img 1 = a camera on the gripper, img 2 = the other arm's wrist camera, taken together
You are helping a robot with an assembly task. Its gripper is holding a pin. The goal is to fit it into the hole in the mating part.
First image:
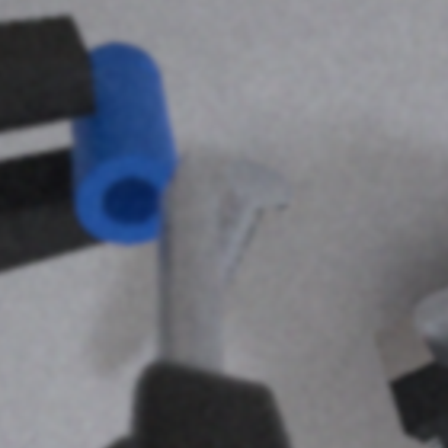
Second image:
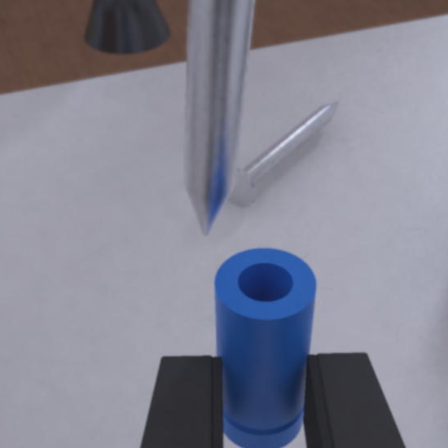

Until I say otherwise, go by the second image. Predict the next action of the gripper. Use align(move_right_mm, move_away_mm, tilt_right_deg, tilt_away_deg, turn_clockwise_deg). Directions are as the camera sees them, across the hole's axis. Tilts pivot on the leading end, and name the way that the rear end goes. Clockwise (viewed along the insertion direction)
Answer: align(6.2, -5.4, -4, 7, 0)
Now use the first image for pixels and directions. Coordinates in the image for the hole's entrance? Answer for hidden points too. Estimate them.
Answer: (131, 201)
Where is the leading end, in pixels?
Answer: (187, 152)
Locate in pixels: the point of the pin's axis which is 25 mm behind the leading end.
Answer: (189, 353)
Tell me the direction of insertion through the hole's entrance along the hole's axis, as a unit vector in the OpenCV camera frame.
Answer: [-0.11, -0.57, 0.81]
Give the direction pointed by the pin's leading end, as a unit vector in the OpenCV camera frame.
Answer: [0.00, -0.64, 0.77]
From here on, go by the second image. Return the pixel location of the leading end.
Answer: (205, 233)
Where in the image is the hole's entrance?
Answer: (265, 281)
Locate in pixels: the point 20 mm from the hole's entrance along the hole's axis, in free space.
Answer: (271, 110)
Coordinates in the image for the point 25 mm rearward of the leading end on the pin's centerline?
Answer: (220, 22)
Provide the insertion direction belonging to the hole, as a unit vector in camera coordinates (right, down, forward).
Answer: [0.01, 0.76, 0.65]
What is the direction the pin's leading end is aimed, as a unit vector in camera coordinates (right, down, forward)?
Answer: [-0.07, 0.68, 0.73]
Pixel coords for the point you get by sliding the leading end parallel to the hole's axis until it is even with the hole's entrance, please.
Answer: (206, 246)
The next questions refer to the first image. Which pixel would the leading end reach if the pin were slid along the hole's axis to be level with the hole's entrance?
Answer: (185, 141)
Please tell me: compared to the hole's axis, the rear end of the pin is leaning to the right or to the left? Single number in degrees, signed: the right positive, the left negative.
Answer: -7
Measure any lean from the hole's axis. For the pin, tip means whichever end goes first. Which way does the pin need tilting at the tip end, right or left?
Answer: Left
